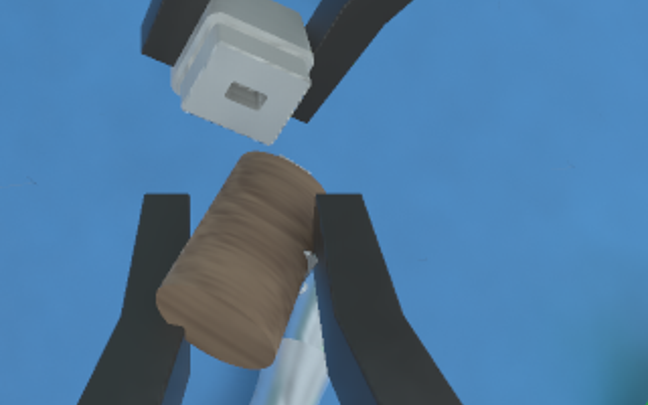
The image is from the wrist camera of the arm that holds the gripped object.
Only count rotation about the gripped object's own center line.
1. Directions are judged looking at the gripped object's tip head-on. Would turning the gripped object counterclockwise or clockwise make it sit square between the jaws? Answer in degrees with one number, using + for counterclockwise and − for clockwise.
-28
